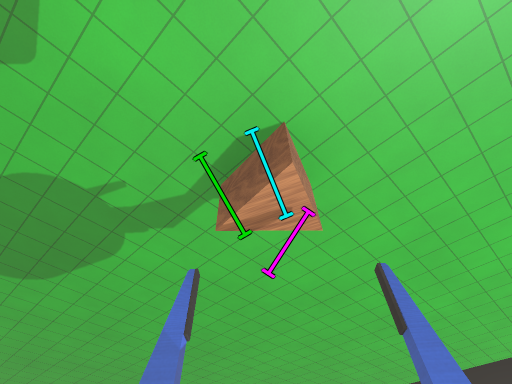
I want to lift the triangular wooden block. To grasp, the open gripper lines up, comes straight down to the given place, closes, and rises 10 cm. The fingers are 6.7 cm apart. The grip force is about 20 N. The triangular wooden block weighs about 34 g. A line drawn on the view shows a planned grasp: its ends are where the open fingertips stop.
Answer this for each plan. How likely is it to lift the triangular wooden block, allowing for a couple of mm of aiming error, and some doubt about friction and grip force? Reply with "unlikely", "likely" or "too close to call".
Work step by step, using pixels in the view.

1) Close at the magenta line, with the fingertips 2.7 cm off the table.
Open fingertips: (268, 273) and (308, 211)
Way in: a finger hits the triangular wooden block at (309, 228).
Answer: unlikely
